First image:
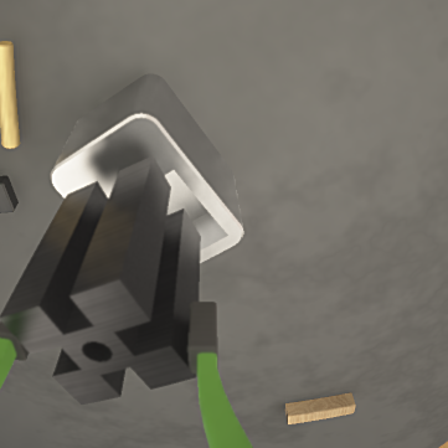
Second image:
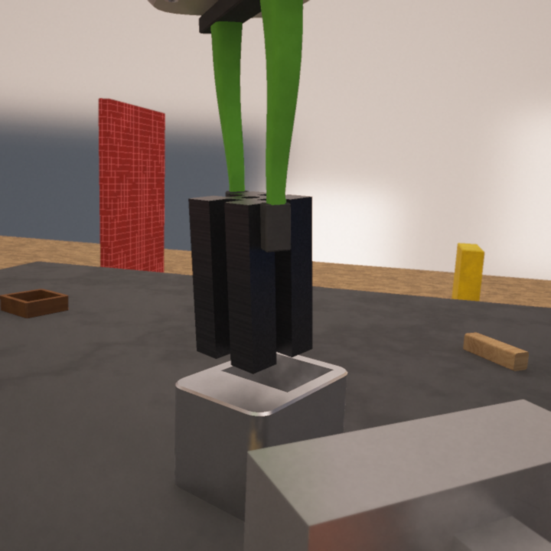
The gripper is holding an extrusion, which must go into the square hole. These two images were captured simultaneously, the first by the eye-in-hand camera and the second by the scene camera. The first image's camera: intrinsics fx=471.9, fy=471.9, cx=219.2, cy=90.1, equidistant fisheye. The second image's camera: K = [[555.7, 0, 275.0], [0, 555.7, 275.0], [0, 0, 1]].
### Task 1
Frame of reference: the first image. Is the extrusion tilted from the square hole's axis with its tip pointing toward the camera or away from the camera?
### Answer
Away
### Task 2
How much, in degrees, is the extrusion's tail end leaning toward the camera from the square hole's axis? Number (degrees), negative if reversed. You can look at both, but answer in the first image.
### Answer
4.1
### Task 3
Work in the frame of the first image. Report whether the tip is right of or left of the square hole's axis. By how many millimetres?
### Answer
Left, 10 mm
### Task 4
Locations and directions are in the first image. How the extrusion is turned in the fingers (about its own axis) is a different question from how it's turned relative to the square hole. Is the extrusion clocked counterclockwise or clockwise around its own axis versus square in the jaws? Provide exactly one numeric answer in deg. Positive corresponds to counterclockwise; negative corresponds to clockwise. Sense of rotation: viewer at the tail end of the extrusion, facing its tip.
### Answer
25.5
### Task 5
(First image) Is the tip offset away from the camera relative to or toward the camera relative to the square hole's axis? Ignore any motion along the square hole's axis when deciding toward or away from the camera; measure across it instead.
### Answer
Toward
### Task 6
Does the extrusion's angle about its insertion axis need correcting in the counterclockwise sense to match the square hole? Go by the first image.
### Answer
Yes.
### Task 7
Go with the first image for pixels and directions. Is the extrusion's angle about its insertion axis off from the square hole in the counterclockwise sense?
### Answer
No.
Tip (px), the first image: (133, 216)
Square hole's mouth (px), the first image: (163, 226)
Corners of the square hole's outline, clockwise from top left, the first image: (97, 215), (173, 169), (228, 235), (154, 274)
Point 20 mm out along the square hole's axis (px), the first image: (160, 265)
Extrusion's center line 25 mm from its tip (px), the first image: (120, 265)
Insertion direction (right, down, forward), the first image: [-0.06, -0.35, 0.94]
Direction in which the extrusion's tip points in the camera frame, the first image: [-0.02, -0.27, 0.96]
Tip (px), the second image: (254, 350)
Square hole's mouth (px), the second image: (278, 370)
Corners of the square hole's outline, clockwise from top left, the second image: (220, 370), (270, 351), (334, 369), (287, 392)
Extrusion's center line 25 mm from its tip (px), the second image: (252, 284)
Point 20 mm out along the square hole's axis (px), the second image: (280, 320)
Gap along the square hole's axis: 11 mm
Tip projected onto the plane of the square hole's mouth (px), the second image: (253, 379)
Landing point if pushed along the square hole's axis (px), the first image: (137, 195)
